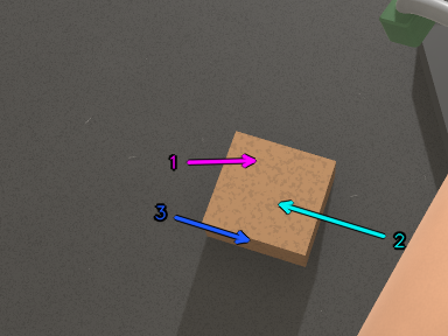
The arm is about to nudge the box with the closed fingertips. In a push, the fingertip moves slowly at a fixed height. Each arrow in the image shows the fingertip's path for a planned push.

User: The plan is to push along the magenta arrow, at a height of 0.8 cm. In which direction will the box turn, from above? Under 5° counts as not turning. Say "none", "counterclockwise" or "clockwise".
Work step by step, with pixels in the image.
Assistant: The push goes from (189, 162) to (253, 160).
In the image, it goes mostly right.
The center of mass is at (270, 199). Projected to the push's height, it's at (271, 203).
The push's line passes above the center of mass.
Pushing right, above the center of mass, turns it clockwise.
Answer: clockwise
